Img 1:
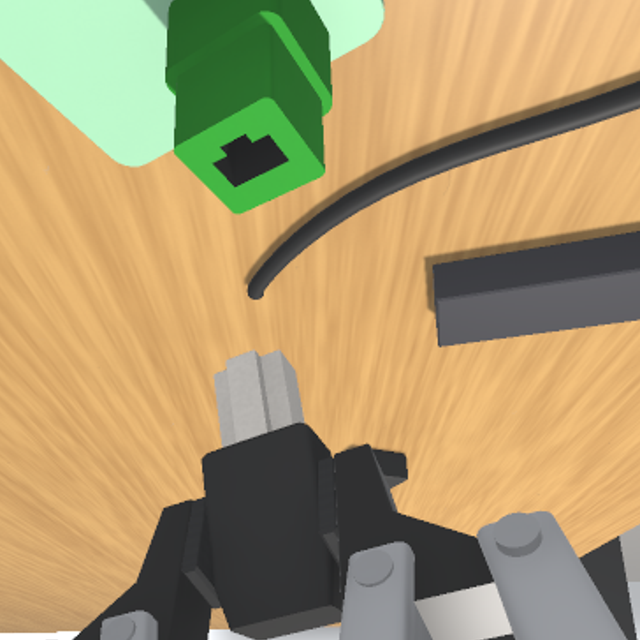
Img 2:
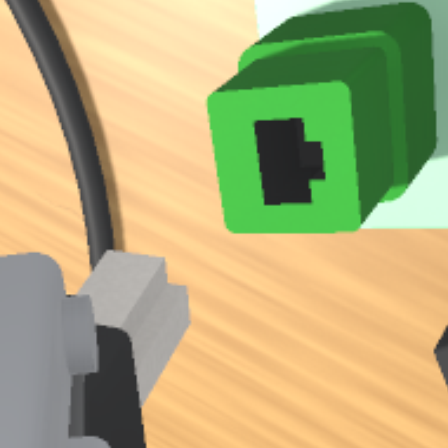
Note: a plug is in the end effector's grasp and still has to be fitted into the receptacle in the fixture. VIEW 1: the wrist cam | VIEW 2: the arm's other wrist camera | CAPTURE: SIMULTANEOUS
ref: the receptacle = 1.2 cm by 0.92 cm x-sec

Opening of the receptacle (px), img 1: (250, 162)
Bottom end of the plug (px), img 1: (254, 371)
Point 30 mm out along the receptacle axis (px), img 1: (251, 308)
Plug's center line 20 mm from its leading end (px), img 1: (271, 482)
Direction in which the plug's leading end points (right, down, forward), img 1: [-0.14, -0.90, 0.41]
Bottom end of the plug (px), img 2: (142, 296)
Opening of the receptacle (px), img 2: (283, 162)
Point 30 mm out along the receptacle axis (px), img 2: (191, 253)
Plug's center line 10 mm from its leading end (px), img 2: (106, 353)
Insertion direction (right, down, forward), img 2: [0.51, -0.53, 0.68]
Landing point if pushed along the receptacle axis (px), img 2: (277, 163)
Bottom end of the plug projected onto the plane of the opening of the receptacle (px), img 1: (253, 164)

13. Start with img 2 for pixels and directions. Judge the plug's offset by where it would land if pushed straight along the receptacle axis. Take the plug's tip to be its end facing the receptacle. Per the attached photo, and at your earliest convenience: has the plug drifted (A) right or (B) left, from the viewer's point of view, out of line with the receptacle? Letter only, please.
B

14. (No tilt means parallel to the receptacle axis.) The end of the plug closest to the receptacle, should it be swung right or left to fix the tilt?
It should be swung right.

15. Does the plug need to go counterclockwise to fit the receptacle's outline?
Yes

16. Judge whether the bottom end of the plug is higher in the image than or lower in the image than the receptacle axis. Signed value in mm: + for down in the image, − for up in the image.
0

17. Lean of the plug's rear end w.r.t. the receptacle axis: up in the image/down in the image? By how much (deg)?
9 degrees down

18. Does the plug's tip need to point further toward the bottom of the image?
Yes

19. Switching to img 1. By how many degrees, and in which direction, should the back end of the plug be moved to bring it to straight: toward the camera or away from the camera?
7°, away from the camera

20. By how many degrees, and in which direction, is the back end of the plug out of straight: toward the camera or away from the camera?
7°, toward the camera
